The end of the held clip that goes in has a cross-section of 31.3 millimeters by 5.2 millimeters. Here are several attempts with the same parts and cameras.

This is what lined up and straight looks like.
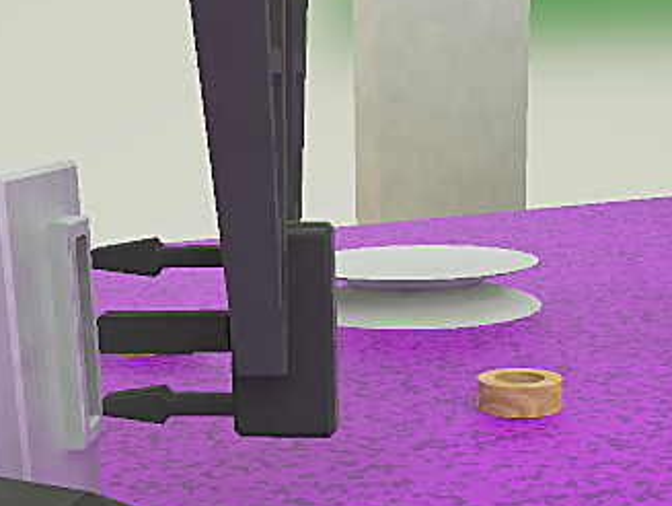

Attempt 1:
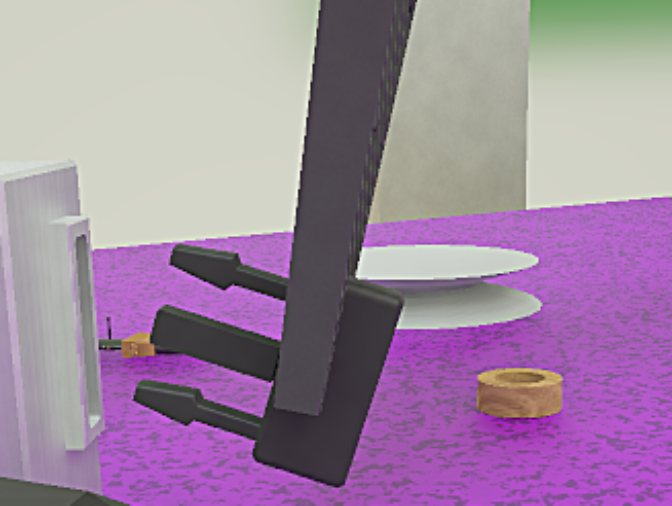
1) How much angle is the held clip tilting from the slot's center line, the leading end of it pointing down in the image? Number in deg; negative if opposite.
-18
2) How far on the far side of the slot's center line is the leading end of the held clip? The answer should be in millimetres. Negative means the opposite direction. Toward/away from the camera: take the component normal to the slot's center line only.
6
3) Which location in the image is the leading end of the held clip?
(155, 323)
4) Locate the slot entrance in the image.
(88, 332)
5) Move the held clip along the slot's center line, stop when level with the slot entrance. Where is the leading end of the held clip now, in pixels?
(99, 323)

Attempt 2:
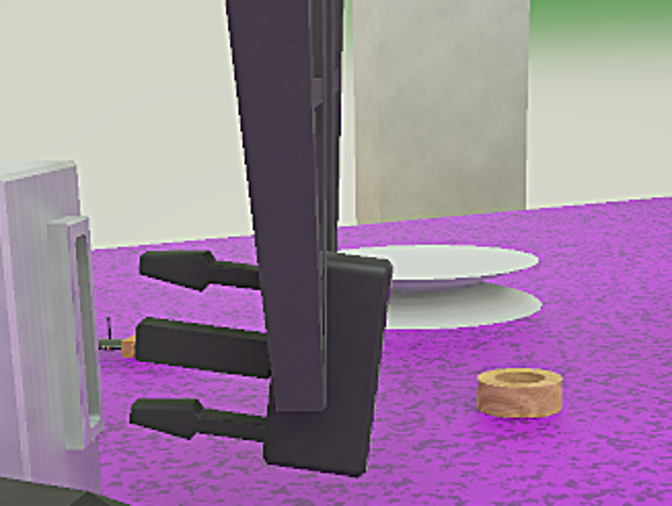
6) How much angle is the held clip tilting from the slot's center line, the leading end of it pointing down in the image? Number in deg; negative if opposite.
-8
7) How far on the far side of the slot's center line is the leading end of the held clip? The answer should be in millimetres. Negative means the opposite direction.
-6
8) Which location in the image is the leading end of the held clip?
(138, 338)
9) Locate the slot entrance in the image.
(88, 332)
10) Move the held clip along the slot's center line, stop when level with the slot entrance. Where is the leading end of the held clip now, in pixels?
(77, 338)

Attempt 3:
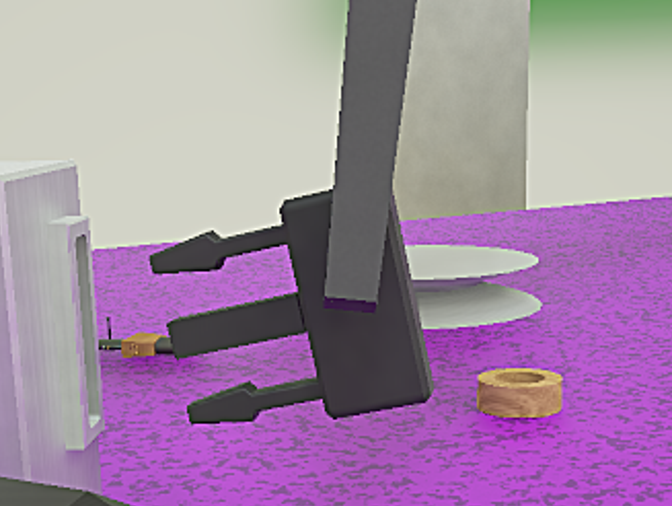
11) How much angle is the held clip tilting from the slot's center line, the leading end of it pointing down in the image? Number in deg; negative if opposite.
11
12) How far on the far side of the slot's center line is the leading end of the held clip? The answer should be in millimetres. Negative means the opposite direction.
-4
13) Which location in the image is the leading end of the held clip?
(174, 339)
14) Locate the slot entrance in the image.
(88, 332)
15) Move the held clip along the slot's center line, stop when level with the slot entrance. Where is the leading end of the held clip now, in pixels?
(80, 339)

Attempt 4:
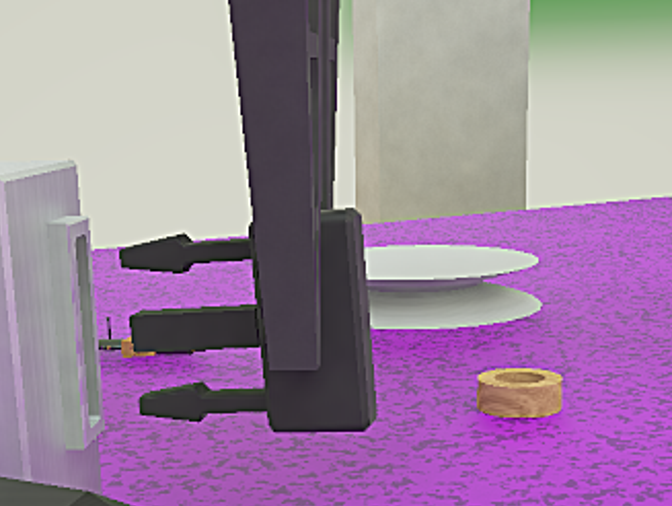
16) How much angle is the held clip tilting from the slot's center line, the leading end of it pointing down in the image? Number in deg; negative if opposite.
2
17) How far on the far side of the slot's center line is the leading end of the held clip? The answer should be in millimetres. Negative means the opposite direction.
0
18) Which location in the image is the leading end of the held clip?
(135, 331)
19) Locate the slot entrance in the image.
(88, 332)
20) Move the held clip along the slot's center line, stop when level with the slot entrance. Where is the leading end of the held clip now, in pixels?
(88, 331)

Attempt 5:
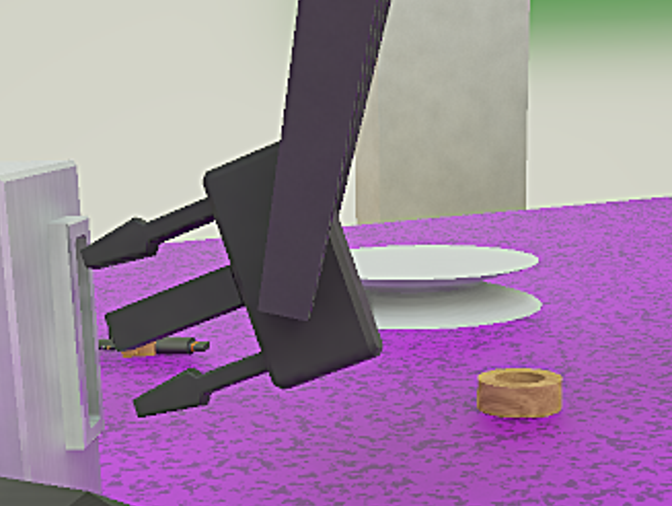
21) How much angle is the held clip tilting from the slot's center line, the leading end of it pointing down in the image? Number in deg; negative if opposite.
20
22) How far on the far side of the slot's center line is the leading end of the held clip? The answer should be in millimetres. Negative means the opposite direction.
-11
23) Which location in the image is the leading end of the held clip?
(115, 333)
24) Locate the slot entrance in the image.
(88, 332)
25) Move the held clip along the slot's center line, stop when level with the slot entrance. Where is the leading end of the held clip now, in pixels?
(68, 334)

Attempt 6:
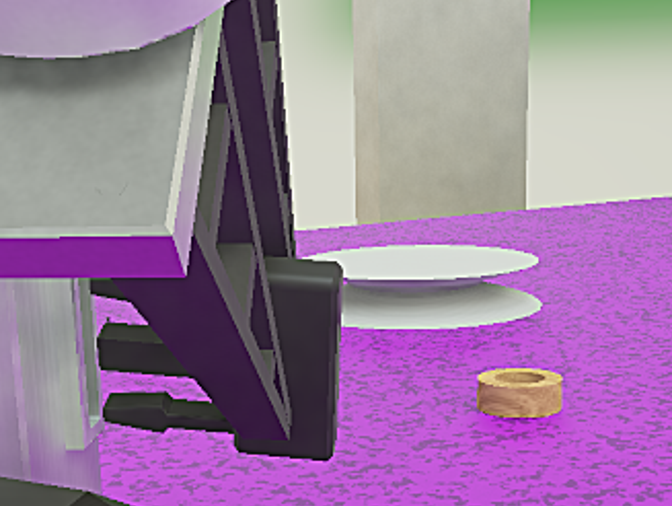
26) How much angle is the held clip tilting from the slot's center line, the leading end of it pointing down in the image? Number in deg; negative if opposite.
-5
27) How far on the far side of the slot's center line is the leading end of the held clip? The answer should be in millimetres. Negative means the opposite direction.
-3
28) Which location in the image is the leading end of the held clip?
(100, 345)
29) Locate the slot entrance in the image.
(88, 332)
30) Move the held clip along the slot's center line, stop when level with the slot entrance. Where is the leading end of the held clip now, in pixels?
(82, 345)

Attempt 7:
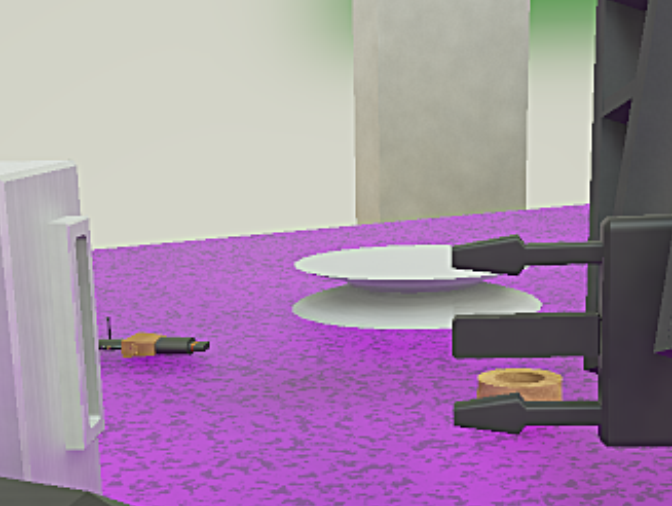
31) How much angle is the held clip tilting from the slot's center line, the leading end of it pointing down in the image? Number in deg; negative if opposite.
1
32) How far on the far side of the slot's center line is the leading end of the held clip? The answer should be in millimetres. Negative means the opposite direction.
-5
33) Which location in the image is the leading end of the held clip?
(452, 336)
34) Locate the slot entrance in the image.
(88, 332)
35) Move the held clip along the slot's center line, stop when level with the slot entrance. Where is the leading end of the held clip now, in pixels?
(79, 338)
